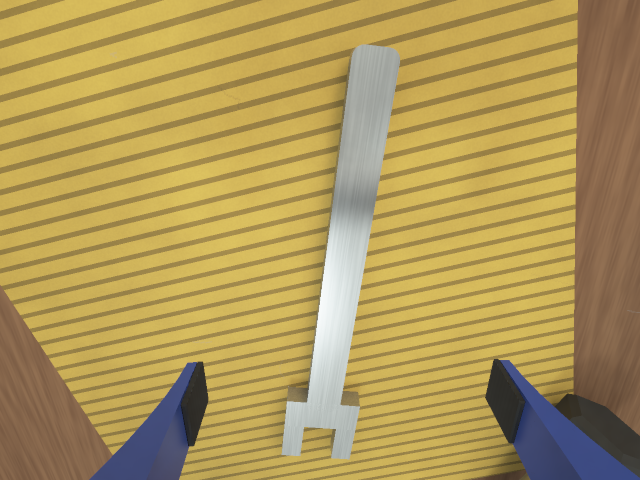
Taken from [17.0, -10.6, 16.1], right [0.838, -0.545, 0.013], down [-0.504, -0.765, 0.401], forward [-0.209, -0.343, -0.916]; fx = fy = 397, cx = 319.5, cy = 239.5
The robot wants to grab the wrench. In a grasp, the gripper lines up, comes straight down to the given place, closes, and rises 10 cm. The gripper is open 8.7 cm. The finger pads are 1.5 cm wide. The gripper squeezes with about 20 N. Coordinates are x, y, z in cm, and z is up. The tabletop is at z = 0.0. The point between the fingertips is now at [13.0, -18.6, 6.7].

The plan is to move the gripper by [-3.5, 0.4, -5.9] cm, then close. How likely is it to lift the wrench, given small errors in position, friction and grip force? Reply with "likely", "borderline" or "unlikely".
borderline

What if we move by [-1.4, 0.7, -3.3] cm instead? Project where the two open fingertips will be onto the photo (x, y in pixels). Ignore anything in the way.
[187, 322] and [413, 320]

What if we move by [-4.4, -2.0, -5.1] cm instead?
[187, 369] and [374, 368]

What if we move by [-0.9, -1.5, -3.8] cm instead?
[235, 346] and [445, 344]

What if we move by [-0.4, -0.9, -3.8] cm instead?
[237, 331] and [452, 330]

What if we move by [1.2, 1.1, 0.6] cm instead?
[210, 352] and [521, 350]

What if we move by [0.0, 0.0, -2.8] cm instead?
[225, 325] and [458, 324]

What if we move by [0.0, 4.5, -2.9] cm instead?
[141, 230] and [400, 229]
